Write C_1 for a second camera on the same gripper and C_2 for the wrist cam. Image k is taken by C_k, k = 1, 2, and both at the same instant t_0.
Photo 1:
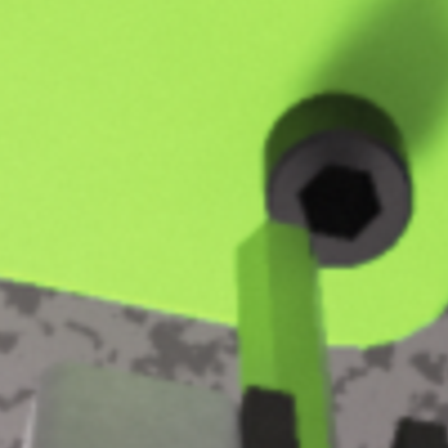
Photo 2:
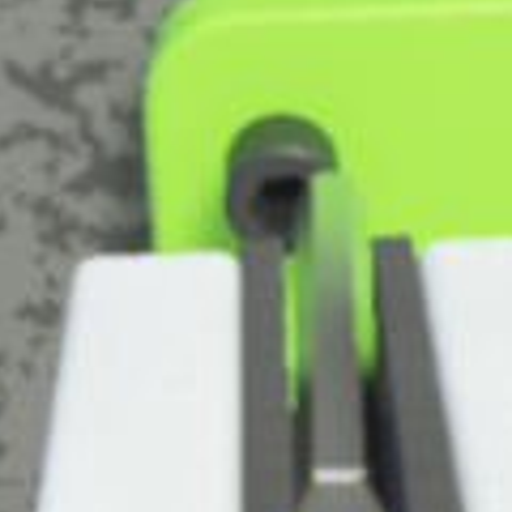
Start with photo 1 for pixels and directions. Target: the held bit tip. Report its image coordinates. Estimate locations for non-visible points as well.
(276, 254)
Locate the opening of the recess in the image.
(340, 202)
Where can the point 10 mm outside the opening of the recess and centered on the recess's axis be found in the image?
(350, 271)
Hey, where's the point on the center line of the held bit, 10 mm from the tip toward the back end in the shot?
(283, 348)
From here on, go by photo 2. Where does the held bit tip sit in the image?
(332, 201)
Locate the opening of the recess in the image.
(283, 204)
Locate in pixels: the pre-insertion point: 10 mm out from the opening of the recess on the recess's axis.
(286, 268)
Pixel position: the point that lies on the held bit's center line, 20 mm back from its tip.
(335, 312)
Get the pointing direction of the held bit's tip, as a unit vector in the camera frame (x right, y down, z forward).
[0.02, -0.26, 0.97]
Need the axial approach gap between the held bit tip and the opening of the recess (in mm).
4 mm
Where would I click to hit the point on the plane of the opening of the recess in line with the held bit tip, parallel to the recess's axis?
(329, 174)
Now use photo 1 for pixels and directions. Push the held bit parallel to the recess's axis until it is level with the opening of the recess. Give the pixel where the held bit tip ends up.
(274, 224)
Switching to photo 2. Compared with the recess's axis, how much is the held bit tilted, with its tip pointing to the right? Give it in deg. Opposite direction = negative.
+1
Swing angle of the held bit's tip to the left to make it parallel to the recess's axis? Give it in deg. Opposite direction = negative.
+1
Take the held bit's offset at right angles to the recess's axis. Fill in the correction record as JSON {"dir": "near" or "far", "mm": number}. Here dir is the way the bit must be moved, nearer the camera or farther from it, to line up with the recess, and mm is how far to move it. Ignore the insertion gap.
{"dir": "far", "mm": 2}
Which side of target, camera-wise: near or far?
Near.
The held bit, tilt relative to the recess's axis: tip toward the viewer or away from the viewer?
Away
